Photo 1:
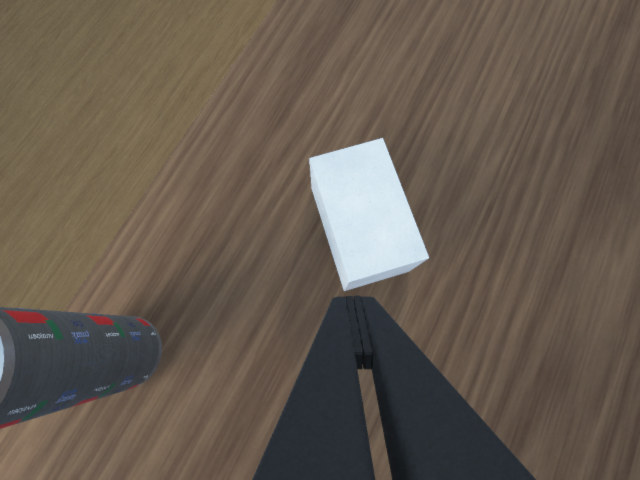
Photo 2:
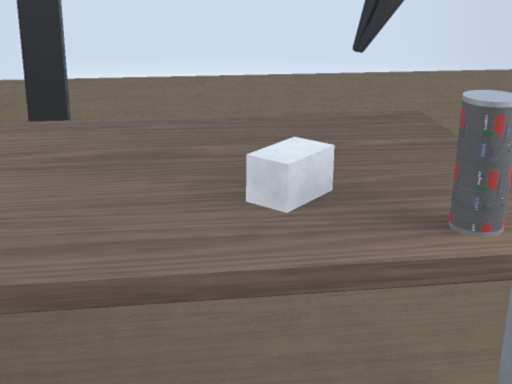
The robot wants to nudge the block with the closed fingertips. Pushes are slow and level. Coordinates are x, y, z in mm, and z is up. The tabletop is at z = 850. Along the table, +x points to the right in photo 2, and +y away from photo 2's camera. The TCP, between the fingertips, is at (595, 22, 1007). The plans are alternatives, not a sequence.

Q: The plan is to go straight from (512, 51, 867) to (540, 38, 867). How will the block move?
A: It slides, and turns clockwise by about 20° (seen from above).

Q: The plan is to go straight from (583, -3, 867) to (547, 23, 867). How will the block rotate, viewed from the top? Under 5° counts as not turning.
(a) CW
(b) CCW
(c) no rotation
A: b

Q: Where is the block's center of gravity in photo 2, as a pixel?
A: (290, 172)

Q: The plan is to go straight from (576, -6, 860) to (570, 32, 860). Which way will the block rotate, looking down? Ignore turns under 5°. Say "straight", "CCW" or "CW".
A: CCW

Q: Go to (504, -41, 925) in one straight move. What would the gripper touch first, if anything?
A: Nothing

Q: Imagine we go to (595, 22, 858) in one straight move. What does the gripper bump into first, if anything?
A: Nothing

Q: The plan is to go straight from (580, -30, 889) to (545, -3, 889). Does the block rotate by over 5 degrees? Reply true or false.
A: true

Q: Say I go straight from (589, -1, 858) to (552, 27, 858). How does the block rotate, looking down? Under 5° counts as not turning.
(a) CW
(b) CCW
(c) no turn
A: b

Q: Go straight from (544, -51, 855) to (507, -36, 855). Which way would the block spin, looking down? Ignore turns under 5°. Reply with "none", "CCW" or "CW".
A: CW

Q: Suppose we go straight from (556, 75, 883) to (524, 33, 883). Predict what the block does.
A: It slides, and turns counterclockwise by about 10° (seen from above).

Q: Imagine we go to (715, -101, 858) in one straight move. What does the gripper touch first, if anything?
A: The can
